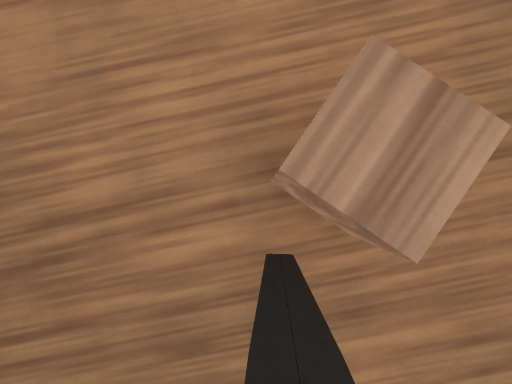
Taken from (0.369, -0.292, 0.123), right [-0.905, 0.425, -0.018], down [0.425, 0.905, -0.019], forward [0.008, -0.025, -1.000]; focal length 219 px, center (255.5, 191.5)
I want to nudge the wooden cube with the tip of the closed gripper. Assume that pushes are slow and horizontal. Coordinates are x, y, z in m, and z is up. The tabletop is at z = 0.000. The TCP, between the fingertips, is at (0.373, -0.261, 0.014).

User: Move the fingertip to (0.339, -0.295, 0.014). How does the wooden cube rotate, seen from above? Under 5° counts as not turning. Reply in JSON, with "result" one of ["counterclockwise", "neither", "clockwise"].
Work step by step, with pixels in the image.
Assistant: The push goes from (279, 257) to (312, 166).
In the image, it goes mostly up.
The center of mass is at (357, 161). Projected to the push's height, it's at (346, 165).
The push's line passes left of the center of mass.
Pushing up, left of the center of mass, turns it clockwise.
Answer: {"result": "clockwise"}

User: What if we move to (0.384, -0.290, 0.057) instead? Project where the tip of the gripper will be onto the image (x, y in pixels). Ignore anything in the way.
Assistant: (218, 225)

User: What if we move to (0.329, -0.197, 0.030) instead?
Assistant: (445, 364)

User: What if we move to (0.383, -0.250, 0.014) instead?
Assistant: (270, 286)

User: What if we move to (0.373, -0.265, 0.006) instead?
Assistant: (274, 245)
